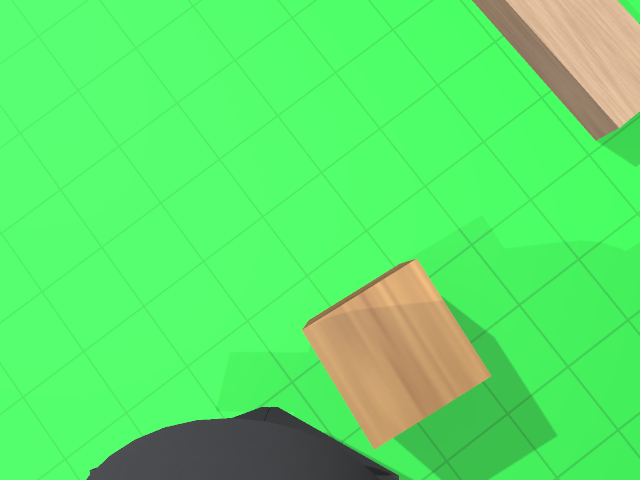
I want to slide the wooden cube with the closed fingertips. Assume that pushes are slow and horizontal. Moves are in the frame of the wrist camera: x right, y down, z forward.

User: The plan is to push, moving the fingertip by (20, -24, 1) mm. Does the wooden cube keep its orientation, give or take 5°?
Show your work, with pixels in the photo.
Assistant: The push goes from (270, 420) to (339, 336).
In the photo, it goes mostly up.
The center of mass is at (388, 344).
The push's line passes left of the center of mass.
Pushing up, left of the center of mass, turns it clockwise.
Answer: No
